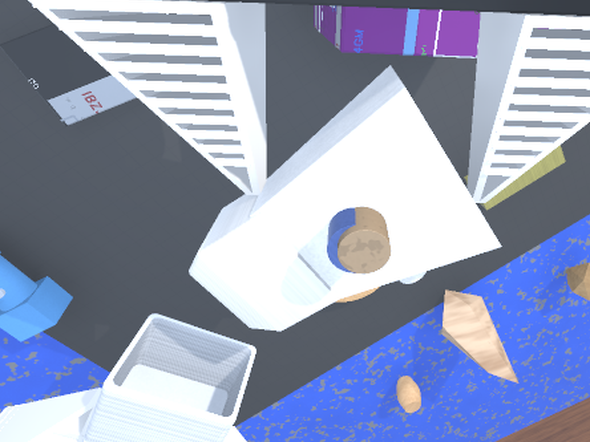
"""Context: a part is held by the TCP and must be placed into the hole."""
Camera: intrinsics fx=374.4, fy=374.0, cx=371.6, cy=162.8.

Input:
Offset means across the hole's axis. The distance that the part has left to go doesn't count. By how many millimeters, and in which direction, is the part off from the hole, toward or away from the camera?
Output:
4.0 mm away from the camera
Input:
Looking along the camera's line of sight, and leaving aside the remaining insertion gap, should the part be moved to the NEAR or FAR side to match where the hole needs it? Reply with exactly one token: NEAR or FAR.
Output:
NEAR
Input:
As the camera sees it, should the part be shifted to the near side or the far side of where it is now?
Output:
the near side
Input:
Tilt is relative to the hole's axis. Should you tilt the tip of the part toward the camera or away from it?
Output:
away
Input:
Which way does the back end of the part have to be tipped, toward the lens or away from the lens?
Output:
Toward the lens
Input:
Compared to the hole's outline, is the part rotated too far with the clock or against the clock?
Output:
against
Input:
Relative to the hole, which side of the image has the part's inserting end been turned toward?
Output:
Left
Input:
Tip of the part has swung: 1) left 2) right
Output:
1
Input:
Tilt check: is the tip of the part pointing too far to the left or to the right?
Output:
left
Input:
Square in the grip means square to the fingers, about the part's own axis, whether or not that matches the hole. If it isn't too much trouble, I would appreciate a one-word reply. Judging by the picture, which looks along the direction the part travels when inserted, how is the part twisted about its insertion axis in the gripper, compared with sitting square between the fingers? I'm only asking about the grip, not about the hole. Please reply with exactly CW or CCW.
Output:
CCW
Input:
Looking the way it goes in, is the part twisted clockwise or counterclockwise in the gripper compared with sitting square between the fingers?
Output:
It's twisted counterclockwise in the gripper.
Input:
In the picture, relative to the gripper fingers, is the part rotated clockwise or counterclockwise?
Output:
It's rotated counterclockwise.
